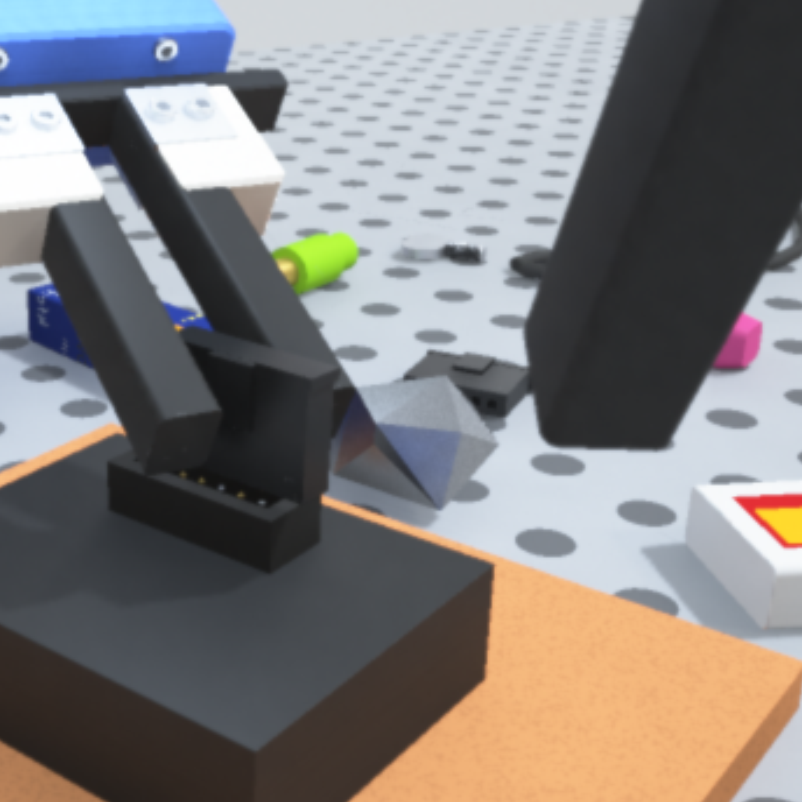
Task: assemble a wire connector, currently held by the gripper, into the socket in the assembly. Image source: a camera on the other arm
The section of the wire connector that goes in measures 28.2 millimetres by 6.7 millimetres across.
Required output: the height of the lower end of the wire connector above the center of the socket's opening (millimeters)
4.0 mm
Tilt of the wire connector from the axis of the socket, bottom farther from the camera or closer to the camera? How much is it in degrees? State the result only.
Closer, 2 degrees
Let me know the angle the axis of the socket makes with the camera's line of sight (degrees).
64 degrees
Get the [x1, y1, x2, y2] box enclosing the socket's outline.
[132, 446, 294, 508]
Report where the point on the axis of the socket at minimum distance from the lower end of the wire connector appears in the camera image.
[211, 454]
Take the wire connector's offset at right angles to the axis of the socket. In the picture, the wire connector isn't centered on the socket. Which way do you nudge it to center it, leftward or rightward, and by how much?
Leftward, 5.4 mm
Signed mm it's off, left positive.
-5.4 mm
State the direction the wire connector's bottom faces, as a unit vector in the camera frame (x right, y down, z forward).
[-0.01, 0.94, 0.34]
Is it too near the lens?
Yes
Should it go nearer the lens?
No
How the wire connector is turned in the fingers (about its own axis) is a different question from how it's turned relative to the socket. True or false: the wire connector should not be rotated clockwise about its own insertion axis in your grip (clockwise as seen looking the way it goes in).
False
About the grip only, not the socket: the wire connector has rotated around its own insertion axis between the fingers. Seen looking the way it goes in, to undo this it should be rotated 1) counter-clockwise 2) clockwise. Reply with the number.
2
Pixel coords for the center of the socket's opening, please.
[211, 475]
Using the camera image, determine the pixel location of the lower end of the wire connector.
[244, 474]
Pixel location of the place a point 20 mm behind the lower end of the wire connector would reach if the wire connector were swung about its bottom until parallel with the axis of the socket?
[245, 358]
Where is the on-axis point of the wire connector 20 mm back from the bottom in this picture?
[248, 357]
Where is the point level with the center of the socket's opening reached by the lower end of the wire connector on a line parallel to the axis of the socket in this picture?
[244, 496]
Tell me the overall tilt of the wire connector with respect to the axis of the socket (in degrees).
2 degrees
